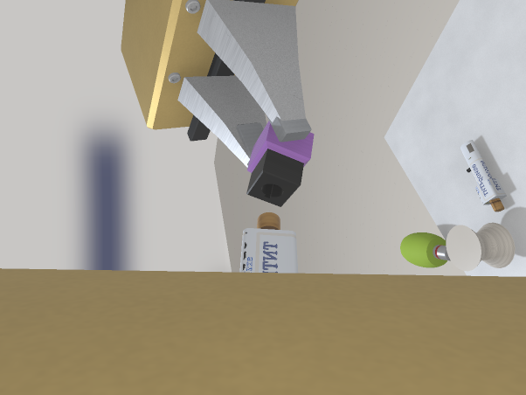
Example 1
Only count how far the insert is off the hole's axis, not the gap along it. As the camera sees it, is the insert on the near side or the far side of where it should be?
the near side

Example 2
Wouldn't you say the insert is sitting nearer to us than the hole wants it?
Yes

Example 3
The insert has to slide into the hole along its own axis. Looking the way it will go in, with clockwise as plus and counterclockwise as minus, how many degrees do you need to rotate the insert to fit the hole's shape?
+19°

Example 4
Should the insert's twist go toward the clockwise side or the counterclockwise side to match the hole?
clockwise

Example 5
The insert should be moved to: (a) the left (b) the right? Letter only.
a

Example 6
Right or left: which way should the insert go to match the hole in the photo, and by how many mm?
Left, 0.8 mm

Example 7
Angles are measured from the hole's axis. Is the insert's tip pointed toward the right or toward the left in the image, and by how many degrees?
Toward the left, 8°

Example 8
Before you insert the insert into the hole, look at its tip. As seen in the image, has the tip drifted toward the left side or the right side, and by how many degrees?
The left side, 8 degrees

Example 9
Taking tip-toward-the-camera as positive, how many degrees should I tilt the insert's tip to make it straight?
12 degrees

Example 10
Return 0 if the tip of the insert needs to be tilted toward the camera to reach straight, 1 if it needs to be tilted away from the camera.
0
